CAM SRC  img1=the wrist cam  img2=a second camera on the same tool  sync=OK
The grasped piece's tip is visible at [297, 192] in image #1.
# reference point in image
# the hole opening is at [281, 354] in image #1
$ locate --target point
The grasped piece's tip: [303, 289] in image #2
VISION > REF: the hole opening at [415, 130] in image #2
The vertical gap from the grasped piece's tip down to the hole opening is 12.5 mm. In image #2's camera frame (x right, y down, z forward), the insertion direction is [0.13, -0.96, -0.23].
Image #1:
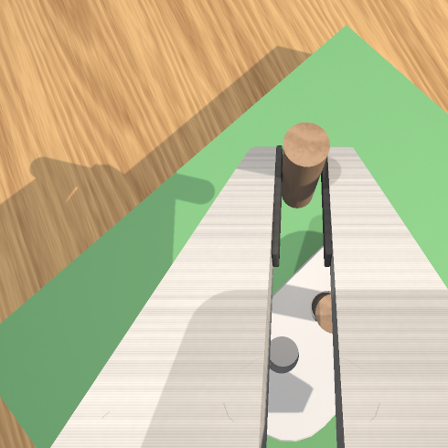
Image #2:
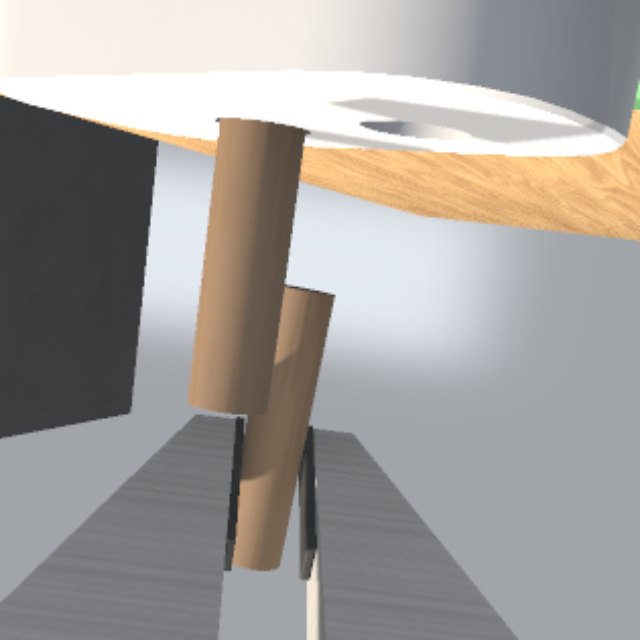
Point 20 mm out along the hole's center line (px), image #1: [276, 372]
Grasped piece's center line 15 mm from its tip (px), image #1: [301, 172]
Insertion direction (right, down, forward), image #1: [0.00, 0.26, 0.97]
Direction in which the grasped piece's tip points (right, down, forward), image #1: [-0.05, 0.27, 0.96]
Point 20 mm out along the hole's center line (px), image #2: [367, 426]
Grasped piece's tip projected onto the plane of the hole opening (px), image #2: [321, 162]
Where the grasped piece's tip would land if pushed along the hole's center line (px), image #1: [297, 204]
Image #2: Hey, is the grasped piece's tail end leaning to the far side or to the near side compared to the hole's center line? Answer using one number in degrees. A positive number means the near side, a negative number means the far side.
0
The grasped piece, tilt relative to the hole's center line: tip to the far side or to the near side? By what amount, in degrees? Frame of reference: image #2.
0°
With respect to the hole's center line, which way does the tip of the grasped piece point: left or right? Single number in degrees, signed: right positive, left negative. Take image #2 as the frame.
3
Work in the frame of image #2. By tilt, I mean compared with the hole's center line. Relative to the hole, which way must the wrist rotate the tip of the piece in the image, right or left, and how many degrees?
Left, 3 degrees
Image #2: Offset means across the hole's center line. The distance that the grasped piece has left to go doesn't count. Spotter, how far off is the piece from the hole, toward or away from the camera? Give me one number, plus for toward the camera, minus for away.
-32.1 mm
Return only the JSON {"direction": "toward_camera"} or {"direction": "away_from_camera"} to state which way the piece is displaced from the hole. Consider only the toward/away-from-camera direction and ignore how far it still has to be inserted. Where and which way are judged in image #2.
{"direction": "away_from_camera"}
